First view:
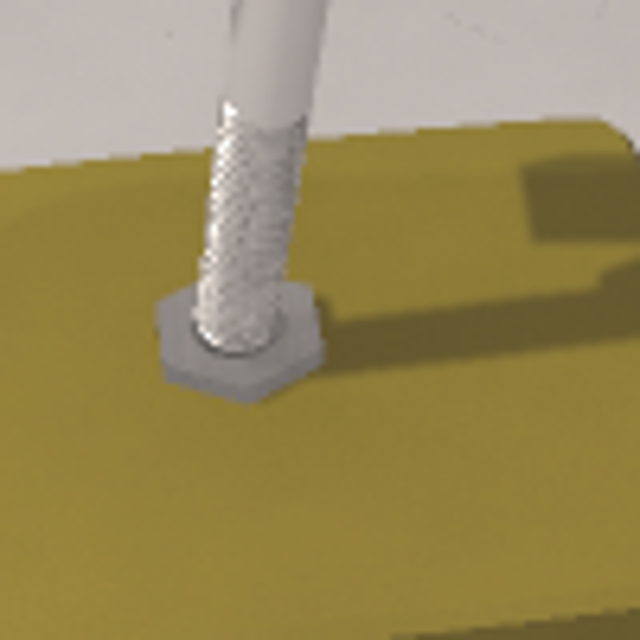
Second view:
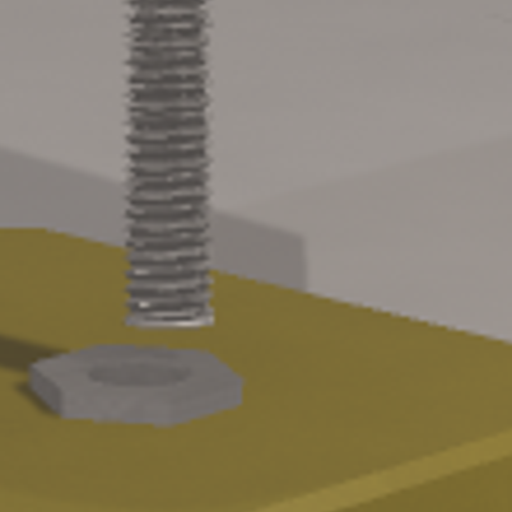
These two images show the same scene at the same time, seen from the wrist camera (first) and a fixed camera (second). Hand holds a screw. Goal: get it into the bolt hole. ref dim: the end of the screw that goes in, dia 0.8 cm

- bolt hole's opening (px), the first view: [238, 324]
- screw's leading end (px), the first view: [235, 322]
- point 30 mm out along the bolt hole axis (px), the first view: [223, 76]
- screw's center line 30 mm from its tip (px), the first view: [268, 86]
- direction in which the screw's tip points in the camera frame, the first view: [-0.11, 0.60, 0.79]
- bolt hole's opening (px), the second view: [136, 371]
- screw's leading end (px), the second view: [168, 324]
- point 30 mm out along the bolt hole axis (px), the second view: [143, 25]
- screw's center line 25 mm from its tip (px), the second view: [169, 29]
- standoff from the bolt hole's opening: 4 mm
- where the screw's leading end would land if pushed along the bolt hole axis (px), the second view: [168, 364]
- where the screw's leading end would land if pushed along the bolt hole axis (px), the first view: [237, 349]

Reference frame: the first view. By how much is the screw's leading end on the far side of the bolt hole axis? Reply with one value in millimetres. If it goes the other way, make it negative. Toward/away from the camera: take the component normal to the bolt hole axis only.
-4

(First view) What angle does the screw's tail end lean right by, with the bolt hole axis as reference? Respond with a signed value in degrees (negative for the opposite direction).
7.6

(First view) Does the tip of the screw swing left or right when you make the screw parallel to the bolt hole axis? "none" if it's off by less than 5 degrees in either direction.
right

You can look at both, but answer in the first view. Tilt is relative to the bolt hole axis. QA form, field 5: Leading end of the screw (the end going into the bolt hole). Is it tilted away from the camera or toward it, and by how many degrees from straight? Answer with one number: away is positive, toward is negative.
6.0°

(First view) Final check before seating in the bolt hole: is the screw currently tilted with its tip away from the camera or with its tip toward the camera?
It is tilted with its tip 6.0° away from the camera.
